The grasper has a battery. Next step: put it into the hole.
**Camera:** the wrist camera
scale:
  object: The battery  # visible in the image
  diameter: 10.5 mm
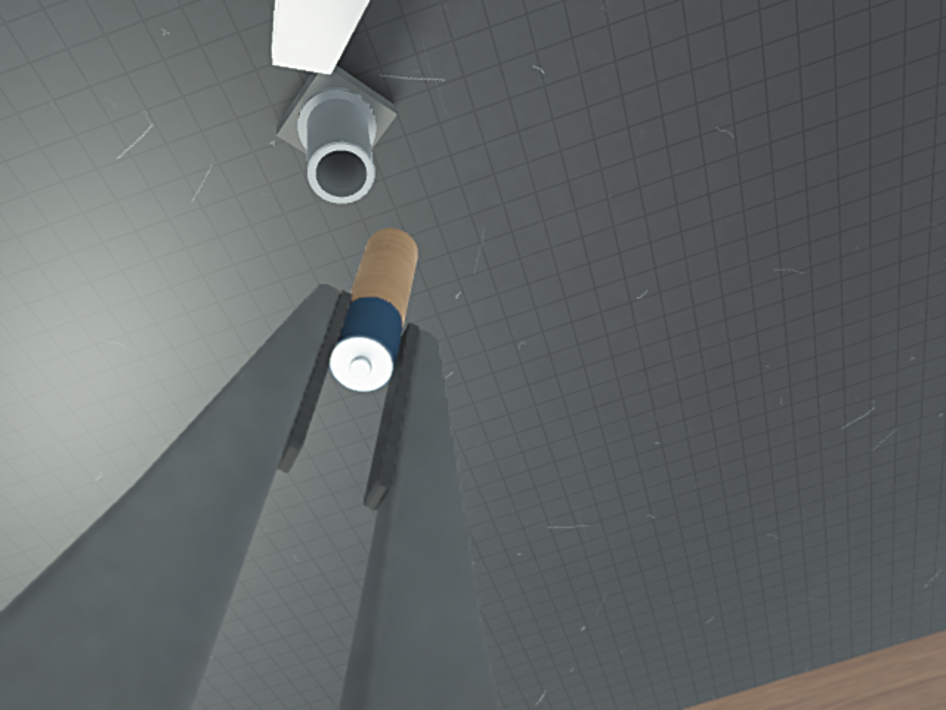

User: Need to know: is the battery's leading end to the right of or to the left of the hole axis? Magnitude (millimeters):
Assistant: right, 8.4 mm

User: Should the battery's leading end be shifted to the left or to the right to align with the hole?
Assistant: left

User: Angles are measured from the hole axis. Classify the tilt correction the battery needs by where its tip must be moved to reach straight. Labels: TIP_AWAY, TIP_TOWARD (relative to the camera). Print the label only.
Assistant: TIP_TOWARD

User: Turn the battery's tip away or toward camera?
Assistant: toward

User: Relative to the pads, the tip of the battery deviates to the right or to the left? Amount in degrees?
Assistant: 0.0 degrees

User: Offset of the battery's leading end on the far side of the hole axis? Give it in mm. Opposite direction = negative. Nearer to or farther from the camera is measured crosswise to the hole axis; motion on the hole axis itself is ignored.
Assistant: 4.5

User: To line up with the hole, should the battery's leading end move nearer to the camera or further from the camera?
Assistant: nearer

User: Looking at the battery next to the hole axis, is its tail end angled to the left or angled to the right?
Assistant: left

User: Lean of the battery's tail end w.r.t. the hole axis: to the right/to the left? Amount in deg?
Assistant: left, 10.4 degrees
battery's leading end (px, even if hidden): x=392, y=251
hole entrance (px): x=341, y=174
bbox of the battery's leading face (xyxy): [367, 228, 417, 274]
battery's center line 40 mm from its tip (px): x=364, y=352
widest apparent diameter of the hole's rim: 52 px
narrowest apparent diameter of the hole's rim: 47 px
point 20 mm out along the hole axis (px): x=345, y=217
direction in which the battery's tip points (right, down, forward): [0.04, -0.51, 0.86]
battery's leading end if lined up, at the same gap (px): x=347, y=236
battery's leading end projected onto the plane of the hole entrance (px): x=381, y=188
